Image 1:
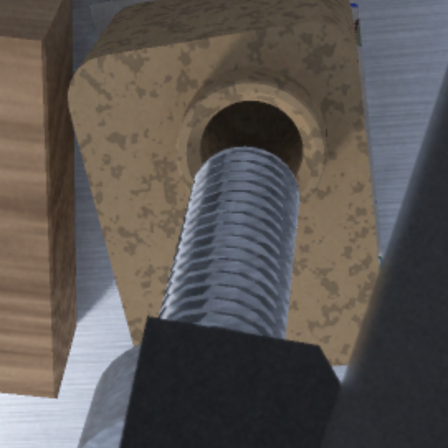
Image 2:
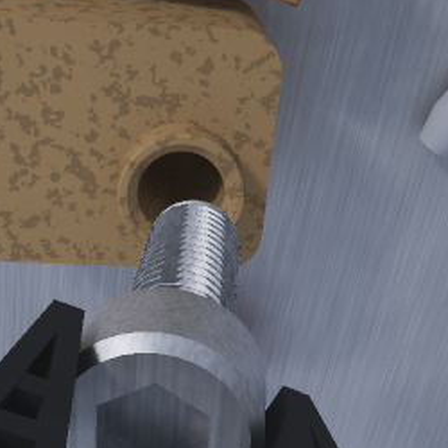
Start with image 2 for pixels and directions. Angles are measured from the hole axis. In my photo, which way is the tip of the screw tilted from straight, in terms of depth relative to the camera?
Away from the camera

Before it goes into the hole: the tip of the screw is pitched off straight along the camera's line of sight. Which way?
Away from the lens

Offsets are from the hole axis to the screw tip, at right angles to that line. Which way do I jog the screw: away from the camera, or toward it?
toward

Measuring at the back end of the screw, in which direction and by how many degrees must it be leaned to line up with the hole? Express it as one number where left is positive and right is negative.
-7°

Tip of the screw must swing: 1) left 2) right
1

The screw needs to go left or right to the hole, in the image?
Left

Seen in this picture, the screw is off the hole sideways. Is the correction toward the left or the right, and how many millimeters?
Toward the left, 1.4 mm
